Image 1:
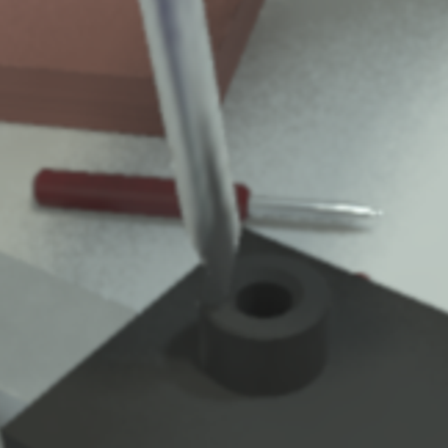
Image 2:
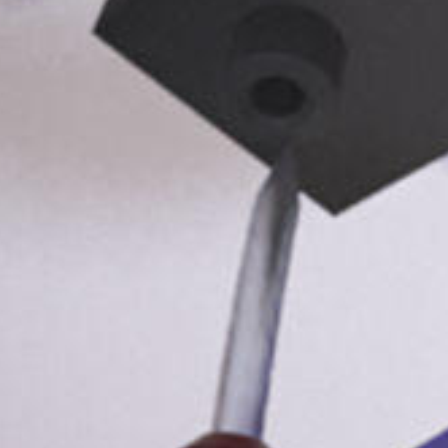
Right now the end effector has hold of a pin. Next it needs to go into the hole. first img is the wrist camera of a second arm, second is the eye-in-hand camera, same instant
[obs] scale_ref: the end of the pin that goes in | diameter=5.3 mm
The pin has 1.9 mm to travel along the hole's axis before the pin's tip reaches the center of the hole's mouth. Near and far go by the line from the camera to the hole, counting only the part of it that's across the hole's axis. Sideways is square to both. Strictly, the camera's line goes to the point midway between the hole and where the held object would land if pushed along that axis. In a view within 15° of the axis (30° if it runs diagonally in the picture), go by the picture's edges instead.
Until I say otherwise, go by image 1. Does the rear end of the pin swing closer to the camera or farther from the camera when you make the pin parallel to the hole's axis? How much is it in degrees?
Closer, 2°

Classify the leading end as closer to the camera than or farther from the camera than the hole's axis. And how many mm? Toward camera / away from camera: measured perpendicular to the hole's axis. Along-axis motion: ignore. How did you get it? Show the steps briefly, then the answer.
Image 1: leading end at (224, 294), hole at (264, 292)
Image 2: leading end at (289, 146), hole at (275, 104)
Let g be the gap along the axis, d the offset away from image 1's camera, and s the offset to the right in image 1
s ≈ -4.1 mm
In image 1 it looks -0.2 mm out along the axis: 0.77 g + 0.64 d + 0.01 s = -0.2
In image 2 it looks 2.6 mm across the axis (right is positive): -1.0 d = 2.6
Solving: g = 2.0 mm, d = -2.6 mm
So: Closer, 2.6 mm

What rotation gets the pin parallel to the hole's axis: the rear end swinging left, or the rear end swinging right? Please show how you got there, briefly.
Leading end at (224, 294)
30 mm back along its center line: (175, 27)
If it were straight, that would be at (217, 29)
The difference has a component of 41.6 px left
At about 11.49 px/mm, that's 41.6 / 11.49 = 3.6 mm
Its rear end leans asin(3.6 / 30) = 7° that way, so its leading end points right
So: Right
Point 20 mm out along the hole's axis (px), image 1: (264, 131)
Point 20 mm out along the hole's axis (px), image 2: (248, 246)
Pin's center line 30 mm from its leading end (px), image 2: (242, 392)
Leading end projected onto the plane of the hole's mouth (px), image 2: (292, 133)
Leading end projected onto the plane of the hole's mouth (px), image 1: (225, 308)
